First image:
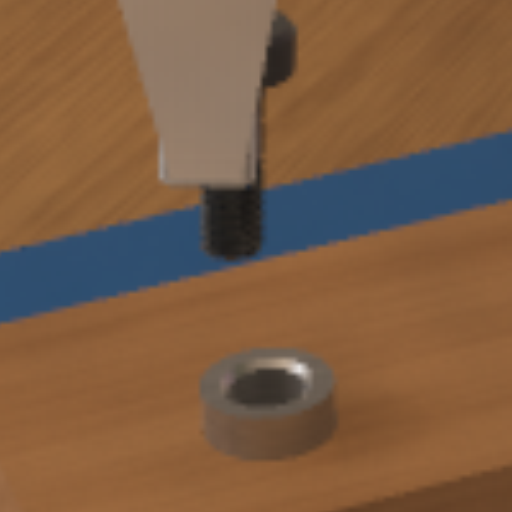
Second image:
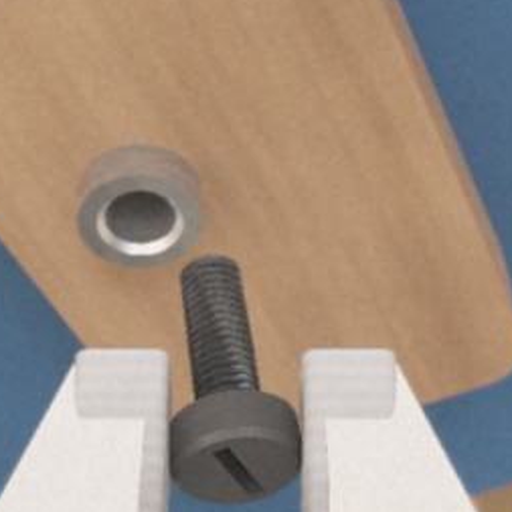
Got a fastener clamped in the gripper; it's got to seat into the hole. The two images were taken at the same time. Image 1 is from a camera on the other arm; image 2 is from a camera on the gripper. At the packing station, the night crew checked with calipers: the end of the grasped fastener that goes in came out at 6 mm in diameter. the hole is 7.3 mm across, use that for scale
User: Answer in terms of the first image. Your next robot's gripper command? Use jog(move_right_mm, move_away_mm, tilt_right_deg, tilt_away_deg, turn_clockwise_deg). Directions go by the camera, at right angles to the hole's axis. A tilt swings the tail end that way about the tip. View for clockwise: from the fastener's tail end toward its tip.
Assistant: jog(2.3, -7.0, -5, -3, 0)
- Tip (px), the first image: (231, 247)
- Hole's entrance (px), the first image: (266, 382)
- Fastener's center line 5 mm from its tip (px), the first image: (231, 198)
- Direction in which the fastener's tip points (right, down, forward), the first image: [0.02, 0.86, 0.51]
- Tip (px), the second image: (210, 274)
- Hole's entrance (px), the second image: (140, 223)
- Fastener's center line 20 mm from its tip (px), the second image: (235, 451)
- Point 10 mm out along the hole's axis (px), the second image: (140, 293)
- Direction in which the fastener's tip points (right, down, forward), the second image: [-0.13, -0.76, 0.64]
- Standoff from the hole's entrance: 10.7 mm
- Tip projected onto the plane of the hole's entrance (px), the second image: (206, 198)
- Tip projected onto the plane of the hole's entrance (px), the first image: (239, 346)
